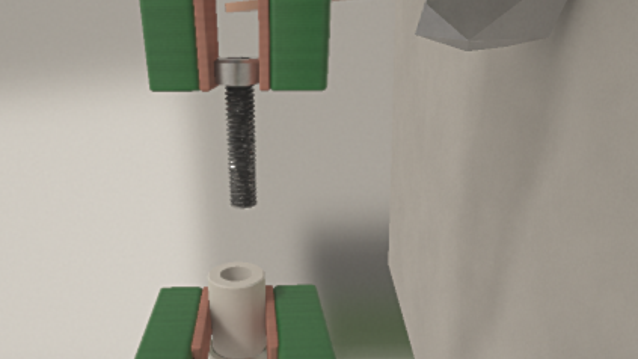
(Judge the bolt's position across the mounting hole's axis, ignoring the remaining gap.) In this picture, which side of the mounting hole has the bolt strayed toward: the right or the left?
It has strayed toward the right.
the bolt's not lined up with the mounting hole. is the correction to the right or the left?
to the left
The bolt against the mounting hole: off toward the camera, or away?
away
